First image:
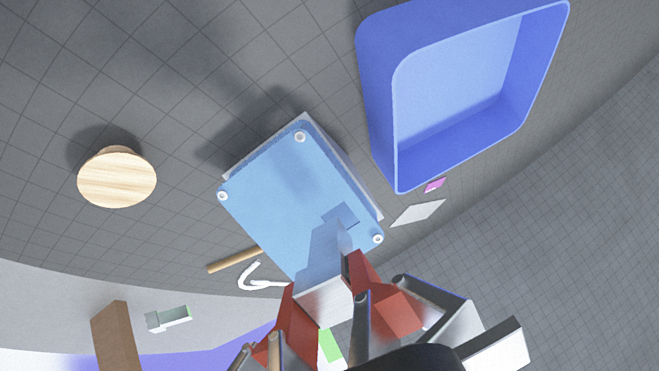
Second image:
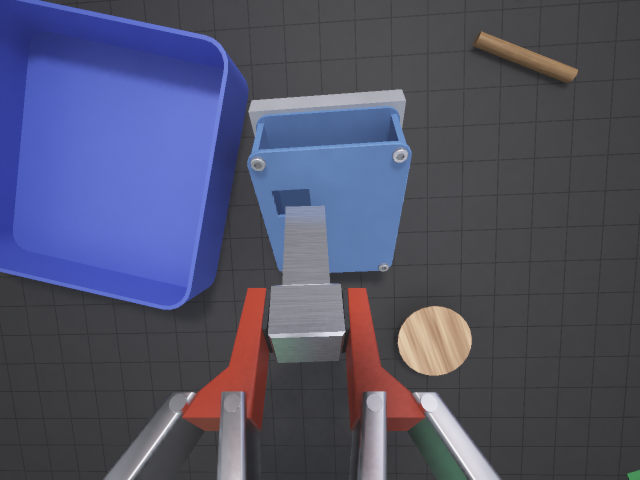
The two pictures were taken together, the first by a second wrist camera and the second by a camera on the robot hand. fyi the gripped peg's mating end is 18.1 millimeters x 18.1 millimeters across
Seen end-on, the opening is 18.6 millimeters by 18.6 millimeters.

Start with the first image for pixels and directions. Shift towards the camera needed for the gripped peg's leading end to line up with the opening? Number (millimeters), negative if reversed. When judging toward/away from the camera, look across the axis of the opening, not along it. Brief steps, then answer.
The first image: tip at (332, 233), opening at (340, 219)
The second image: tip at (305, 218), opening at (292, 203)
Let g be the gap along the axis, d the offset away from the first image's camera, and s the offset to the right in the first image
s ≈ -6.0 mm
In the first image it looks 8.2 mm out along the axis: 0.45 g + 0.89 d + 0.03 s = 8.2
In the second image it looks 6.8 mm out along the axis: 0.69 g - 0.68 d - 0.25 s = 6.8
Solving: g = 11.3 mm, d = 3.7 mm
So: 3.7

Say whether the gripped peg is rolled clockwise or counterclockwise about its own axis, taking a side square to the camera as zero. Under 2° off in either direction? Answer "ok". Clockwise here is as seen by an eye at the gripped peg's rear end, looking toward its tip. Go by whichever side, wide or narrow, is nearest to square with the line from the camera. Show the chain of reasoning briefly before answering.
Across its tip, its midline runs from (320, 239) to (343, 227)
Square to the camera, that would run from (318, 233) to (345, 233)
So it's rolled about 32° counterclockwise
So: Counterclockwise

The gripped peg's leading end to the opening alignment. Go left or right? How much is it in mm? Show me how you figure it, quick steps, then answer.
Tip at (332, 233), opening at (340, 219)
Gap along the axis ≈ 11.3 mm
Pushed straight in, it lands at (331, 225)
Its miss has a component of 9.2 px left
Scale that way ≈ 1.54 px/mm
Offset = 9.2 / 1.54 = 6.0 mm
So: 6.0 mm right

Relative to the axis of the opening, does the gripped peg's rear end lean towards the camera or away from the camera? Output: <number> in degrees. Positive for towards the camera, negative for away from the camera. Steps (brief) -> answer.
If it were straight, the gripped peg would be seen about 29° from end-on
It's seen about 30° from end-on
Its rear end leans 30 - 29 = 1° away from the camera, so its tip points towards the camera
So: -1

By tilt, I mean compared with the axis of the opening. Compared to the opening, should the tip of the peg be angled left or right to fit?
Left.
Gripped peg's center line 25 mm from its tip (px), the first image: (331, 256)
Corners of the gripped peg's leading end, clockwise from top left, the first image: (313, 229), (336, 216), (350, 237), (327, 249)
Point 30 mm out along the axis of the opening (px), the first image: (343, 243)
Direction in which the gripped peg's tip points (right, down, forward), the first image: [0.01, -0.37, 0.93]
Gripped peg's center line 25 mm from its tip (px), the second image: (306, 259)
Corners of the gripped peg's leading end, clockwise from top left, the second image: (287, 206), (323, 205), (322, 230), (289, 231)
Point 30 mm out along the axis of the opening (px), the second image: (289, 249)
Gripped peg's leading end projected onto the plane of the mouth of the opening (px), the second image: (306, 202)
